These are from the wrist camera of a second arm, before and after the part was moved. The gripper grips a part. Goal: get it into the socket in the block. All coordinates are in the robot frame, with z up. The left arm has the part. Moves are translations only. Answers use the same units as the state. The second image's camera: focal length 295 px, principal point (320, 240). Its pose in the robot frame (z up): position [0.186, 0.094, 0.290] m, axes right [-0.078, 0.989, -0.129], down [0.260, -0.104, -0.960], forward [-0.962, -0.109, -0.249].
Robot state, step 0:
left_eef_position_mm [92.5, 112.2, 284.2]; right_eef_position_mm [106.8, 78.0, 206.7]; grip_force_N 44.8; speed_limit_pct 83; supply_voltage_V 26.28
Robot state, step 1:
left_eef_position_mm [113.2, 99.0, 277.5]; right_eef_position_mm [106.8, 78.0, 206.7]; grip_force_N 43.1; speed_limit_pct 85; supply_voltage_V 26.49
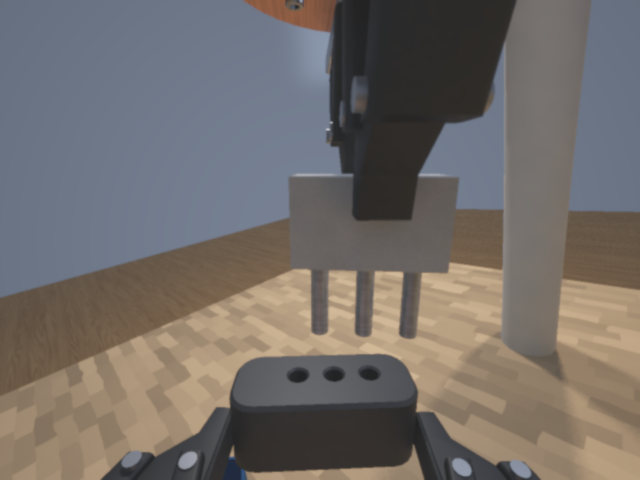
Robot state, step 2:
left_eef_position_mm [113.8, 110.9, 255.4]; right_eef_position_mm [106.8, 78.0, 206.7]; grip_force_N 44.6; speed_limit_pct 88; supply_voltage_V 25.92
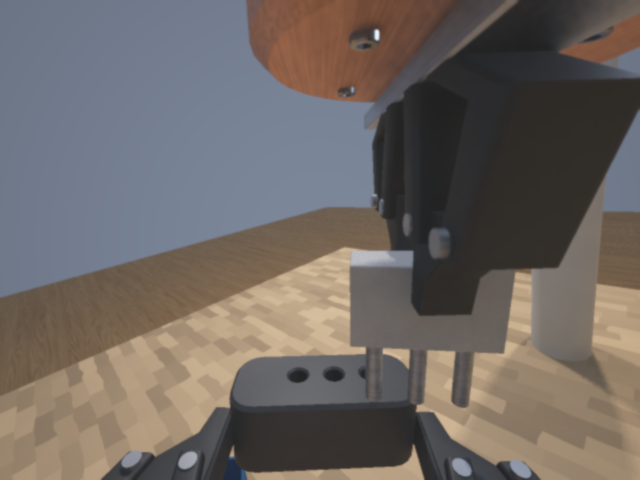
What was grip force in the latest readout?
44.6 N
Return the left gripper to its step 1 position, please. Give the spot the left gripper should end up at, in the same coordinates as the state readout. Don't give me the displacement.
[113.2, 99.0, 277.5]
